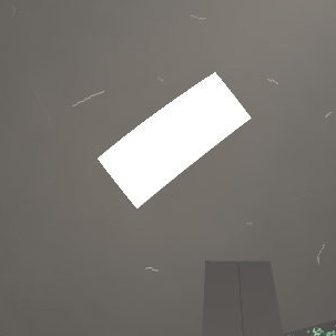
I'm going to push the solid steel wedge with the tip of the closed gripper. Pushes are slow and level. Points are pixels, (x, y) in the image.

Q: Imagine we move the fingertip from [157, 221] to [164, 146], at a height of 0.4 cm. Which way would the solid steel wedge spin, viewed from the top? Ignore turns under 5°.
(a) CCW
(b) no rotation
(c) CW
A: c
